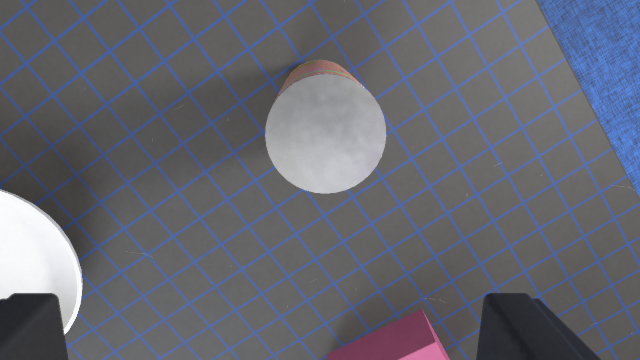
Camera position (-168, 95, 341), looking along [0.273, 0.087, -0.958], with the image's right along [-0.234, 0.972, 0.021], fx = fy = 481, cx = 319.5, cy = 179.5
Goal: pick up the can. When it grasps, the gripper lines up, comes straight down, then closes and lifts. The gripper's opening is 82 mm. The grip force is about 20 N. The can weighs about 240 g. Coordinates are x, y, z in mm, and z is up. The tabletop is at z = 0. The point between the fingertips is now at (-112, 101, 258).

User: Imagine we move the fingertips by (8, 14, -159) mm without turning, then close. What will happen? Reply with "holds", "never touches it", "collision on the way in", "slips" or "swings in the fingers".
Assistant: slips
